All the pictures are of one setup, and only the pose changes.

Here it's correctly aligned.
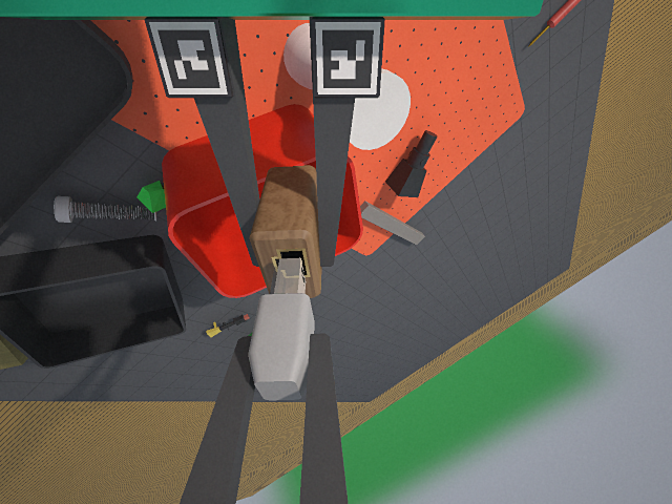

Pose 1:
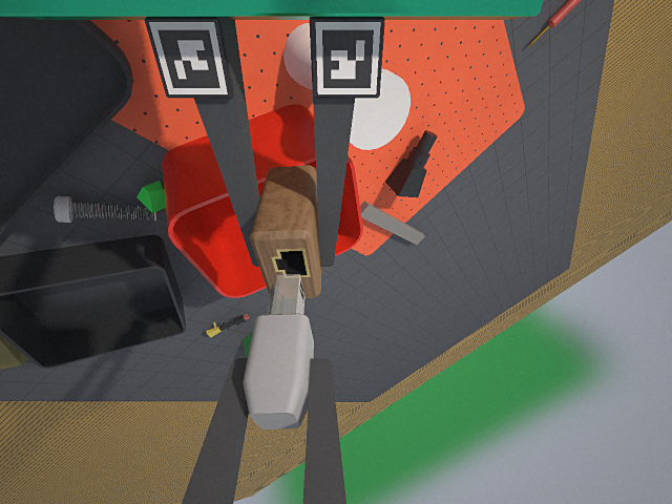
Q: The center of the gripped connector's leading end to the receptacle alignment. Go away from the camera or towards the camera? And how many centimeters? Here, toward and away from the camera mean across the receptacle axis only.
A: 0.0 cm
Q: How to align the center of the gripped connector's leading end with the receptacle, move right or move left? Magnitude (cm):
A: 0.0 cm
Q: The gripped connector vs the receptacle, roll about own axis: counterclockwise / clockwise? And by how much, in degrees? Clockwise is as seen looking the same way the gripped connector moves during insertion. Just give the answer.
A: 0.0°
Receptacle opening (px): (294, 263)

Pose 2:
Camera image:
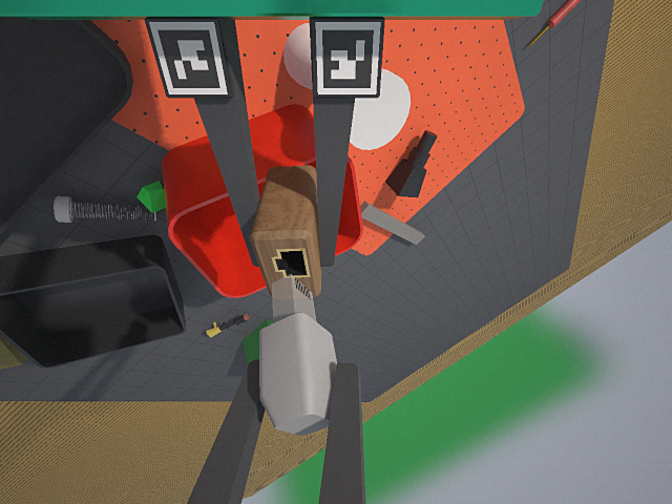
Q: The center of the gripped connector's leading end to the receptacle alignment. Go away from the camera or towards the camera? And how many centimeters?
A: Away, 0.2 cm
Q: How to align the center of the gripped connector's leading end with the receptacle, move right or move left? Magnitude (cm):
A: 0.0 cm
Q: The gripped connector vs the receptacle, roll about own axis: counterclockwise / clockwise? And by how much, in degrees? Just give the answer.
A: Counterclockwise, 24.7°
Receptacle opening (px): (294, 263)

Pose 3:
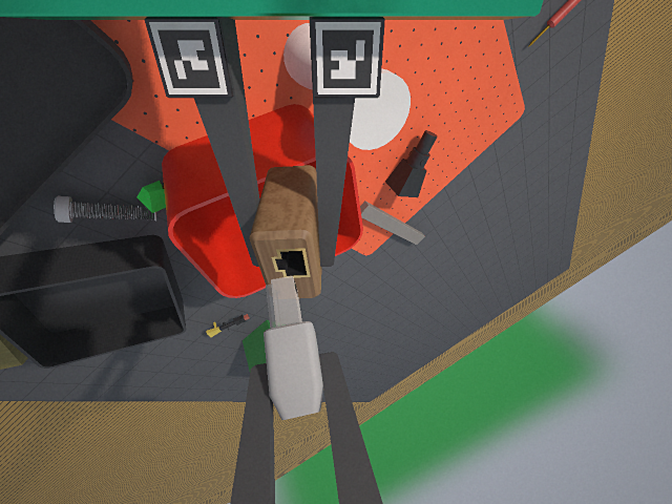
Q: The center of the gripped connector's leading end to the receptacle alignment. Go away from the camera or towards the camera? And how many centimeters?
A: Towards, 0.3 cm
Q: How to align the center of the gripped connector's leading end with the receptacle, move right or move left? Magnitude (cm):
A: Right, 0.2 cm
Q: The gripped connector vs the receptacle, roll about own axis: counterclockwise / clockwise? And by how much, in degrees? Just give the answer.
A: Clockwise, 1.5°
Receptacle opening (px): (294, 263)

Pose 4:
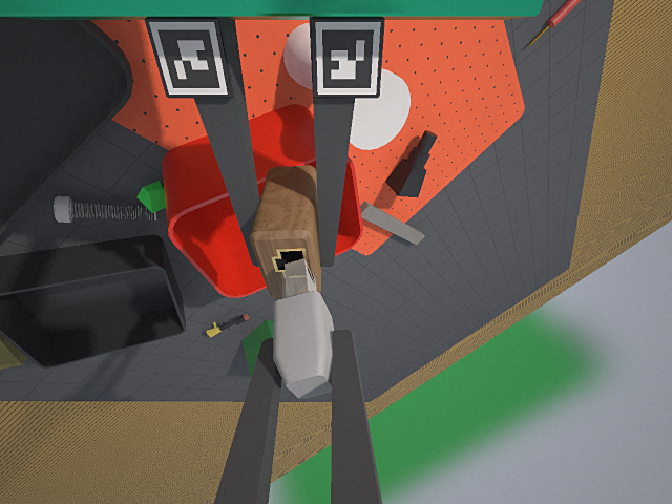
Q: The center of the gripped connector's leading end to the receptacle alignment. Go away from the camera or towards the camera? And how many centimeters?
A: Towards, 0.2 cm
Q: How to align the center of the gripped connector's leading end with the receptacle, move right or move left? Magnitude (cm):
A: Left, 0.2 cm
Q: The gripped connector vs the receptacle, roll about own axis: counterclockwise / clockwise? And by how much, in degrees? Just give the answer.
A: Counterclockwise, 10.9°
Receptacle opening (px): (294, 263)
